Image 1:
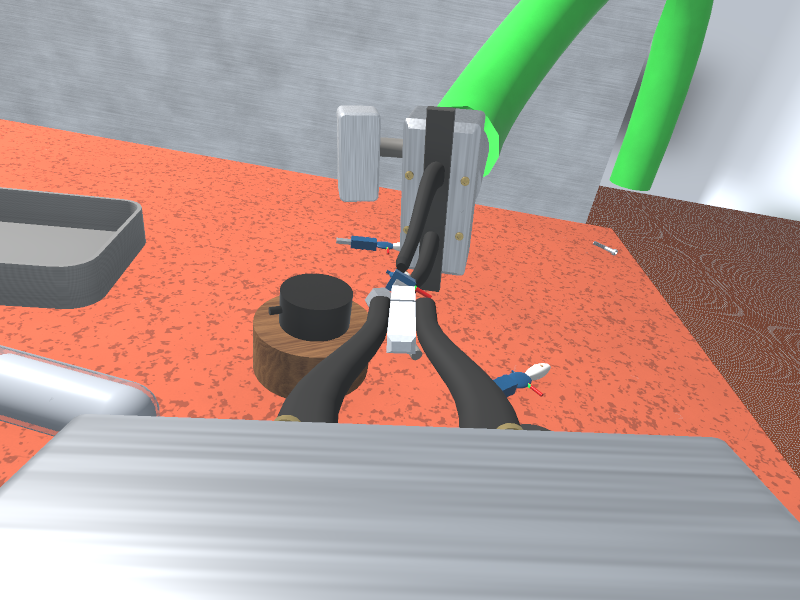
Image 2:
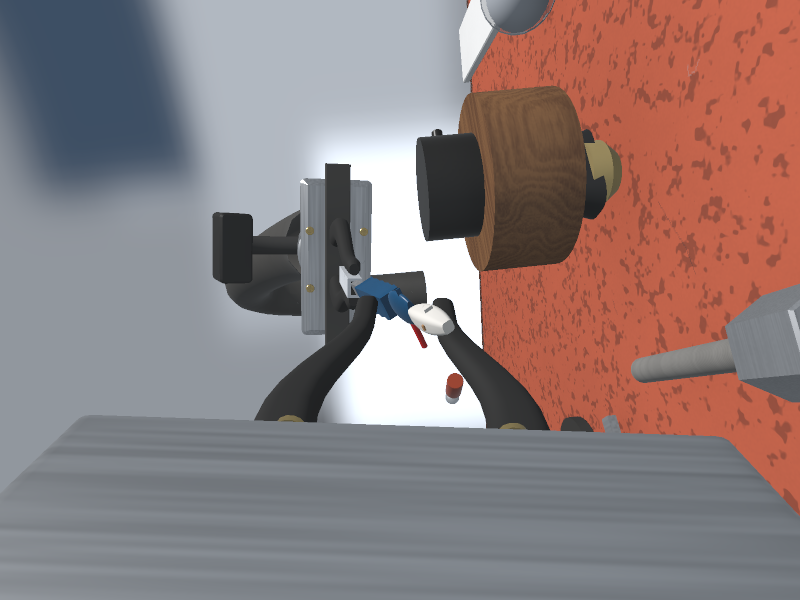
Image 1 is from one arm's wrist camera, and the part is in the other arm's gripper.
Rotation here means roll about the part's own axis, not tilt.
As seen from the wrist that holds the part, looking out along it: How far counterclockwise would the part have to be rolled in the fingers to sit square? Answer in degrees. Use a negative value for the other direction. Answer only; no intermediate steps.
-28.9
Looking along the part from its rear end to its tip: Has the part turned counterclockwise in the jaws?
yes
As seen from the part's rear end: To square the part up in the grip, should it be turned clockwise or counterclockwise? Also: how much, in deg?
28.9° clockwise
